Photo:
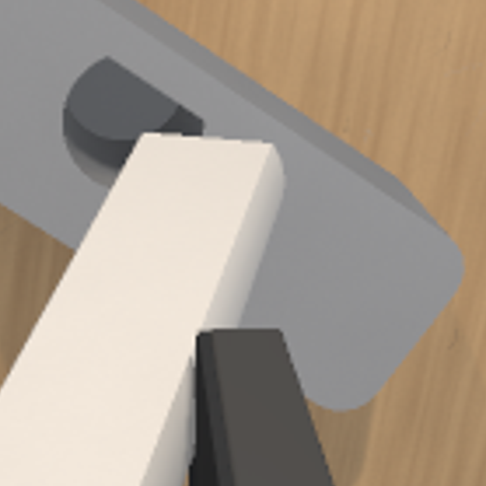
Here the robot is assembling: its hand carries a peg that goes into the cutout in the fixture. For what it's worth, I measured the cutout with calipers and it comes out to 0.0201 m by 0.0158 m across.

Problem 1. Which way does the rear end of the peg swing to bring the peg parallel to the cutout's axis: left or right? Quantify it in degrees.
right, 15.6 degrees

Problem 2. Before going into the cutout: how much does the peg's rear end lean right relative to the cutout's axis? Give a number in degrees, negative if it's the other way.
-15.6

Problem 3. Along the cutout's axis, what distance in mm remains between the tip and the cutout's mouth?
Can't tell exactly when looking along the axis: about 7 to 31 mm. A side view would help.
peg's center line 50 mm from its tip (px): (109, 394)

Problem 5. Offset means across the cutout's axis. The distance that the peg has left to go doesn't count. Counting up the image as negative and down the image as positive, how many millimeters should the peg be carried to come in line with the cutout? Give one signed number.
-1.6 mm

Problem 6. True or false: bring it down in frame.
False
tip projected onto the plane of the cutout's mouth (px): (189, 134)
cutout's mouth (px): (133, 122)

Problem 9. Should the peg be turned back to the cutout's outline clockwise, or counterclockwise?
clockwise

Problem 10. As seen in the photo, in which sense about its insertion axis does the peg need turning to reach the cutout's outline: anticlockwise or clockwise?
clockwise

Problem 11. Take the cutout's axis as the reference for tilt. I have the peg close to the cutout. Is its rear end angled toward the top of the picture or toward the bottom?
Bottom

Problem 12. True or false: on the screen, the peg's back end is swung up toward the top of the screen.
False
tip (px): (206, 178)
